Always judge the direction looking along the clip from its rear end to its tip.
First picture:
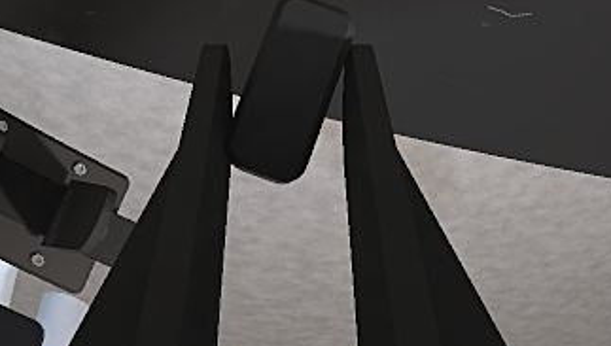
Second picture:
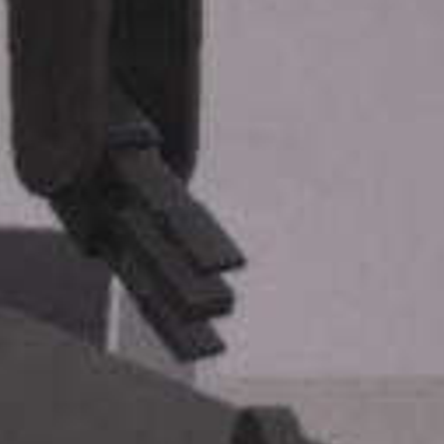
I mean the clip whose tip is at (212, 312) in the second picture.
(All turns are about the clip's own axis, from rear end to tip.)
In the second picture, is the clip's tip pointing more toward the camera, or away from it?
toward
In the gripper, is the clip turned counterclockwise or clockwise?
clockwise
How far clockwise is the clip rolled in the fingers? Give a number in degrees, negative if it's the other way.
20.2
